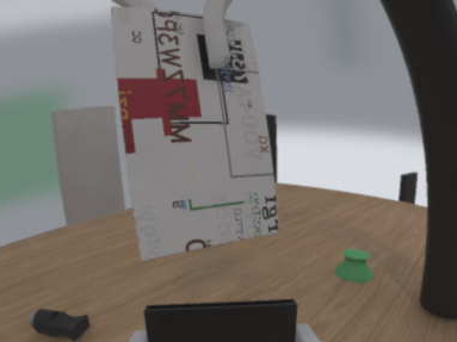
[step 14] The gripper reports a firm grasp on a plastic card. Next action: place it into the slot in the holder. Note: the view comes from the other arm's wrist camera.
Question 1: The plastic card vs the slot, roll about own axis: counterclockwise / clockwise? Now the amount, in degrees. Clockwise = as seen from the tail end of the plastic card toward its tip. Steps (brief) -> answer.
Across its tip, its midline runs from [145, 260] to [275, 233]
Matched to the slot, that would run from [144, 253] to [292, 236]
So it's rolled about 30° counterclockwise
Final answer: 30° counterclockwise
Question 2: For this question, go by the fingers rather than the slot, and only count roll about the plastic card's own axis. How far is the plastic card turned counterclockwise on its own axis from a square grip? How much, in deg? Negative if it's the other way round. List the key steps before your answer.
Across its tip, its midline runs from [145, 260] to [275, 233]
Square in the fingers, that would run from [144, 253] to [292, 236]
So it's rolled about 30° counterclockwise
Final answer: +30
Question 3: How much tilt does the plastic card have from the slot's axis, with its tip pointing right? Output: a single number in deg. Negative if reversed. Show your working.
Tip at [218, 244]
50 mm back along its center line: [199, 99]
If it were straight, that would be at [209, 96]
The difference has a component of 10.7 px left
At about 3.07 px/mm, that's 10.7 / 3.07 = 3.5 mm
Its tail end leans asin(3.5 / 50) = 4° that way, so its tip points right
Final answer: +4
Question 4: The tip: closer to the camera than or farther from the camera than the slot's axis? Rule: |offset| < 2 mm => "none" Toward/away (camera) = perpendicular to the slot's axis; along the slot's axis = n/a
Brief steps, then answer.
Tip at [218, 244], slot at [220, 304]
Gap along the axis ≈ 24.8 mm
Pushed straight in, it lands at [221, 312]
Its miss has a component of 8.3 px closer to the camera
Scale that way ≈ 1.04 px/mm
Offset = 8.3 / 1.04 = 8.0 mm
Final answer: closer
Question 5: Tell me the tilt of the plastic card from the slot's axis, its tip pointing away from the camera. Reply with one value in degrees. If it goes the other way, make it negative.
-2
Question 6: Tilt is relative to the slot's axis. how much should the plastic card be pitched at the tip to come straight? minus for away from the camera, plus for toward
-2°
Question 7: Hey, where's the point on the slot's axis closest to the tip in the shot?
[217, 240]
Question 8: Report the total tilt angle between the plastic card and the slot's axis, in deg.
5
